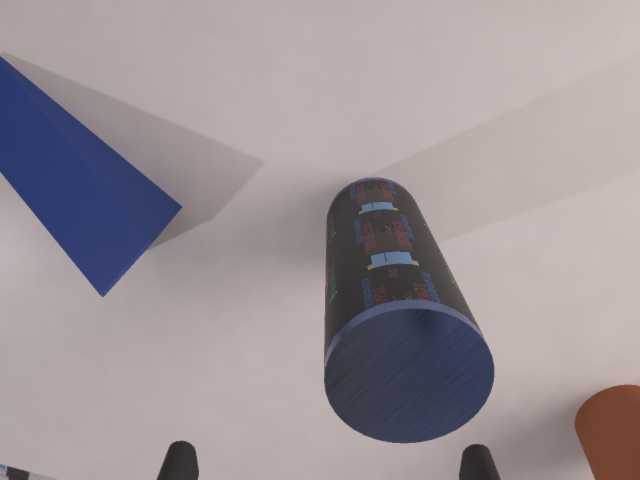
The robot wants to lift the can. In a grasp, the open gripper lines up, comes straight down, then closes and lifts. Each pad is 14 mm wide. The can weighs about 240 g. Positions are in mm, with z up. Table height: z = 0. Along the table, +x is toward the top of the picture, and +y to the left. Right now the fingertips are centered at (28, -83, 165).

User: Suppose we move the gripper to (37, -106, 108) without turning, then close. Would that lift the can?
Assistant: Yes

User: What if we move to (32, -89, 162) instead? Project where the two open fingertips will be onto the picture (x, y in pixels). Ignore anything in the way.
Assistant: (221, 438) and (481, 440)

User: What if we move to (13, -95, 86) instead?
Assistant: (279, 329) and (437, 330)

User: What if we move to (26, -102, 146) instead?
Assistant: (282, 411) and (509, 413)
